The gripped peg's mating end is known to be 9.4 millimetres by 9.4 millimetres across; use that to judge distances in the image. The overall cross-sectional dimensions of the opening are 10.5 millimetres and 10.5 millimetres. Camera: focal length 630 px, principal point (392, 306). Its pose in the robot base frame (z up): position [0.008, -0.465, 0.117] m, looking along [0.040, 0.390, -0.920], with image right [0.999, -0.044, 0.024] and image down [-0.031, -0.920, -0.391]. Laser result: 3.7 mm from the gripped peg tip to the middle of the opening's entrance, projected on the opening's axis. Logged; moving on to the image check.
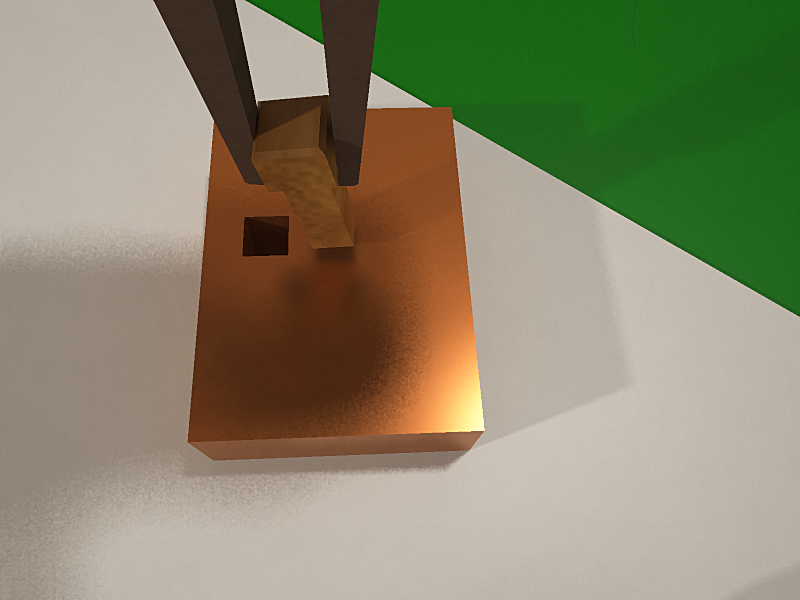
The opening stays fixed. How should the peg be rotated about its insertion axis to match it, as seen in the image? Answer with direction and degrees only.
counterclockwise 3 degrees
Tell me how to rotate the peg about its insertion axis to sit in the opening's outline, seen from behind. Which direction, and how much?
Counterclockwise, 3 degrees
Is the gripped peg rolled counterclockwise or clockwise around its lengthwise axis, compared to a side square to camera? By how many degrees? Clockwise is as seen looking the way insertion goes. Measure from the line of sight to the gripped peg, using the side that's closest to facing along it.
Clockwise, 22°
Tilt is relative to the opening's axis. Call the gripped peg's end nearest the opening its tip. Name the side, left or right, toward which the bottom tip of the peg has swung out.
right
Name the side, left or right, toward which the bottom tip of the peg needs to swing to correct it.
left
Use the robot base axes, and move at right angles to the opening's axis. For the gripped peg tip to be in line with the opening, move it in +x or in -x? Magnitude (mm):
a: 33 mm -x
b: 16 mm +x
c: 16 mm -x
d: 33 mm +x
c
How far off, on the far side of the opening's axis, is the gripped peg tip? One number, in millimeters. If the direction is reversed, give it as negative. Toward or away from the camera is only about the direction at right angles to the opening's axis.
-4
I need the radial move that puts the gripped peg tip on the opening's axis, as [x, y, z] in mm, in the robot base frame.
[-16.0, 0.9, 0.0]
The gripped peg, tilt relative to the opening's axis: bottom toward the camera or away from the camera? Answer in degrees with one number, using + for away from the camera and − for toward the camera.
-2
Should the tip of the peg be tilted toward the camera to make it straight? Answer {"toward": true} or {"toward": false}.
{"toward": false}
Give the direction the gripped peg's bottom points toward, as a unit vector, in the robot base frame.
[0.16, -0.01, -0.99]
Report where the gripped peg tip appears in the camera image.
(334, 229)
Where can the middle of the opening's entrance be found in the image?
(266, 235)
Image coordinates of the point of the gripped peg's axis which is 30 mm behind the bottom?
(299, 147)
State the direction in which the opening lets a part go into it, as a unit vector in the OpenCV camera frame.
[-0.02, 0.39, 0.92]
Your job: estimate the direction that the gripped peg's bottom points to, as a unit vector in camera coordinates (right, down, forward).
[0.13, 0.39, 0.91]
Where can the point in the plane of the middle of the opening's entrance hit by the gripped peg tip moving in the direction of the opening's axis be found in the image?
(335, 237)
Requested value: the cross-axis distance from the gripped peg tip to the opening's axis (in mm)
16 mm
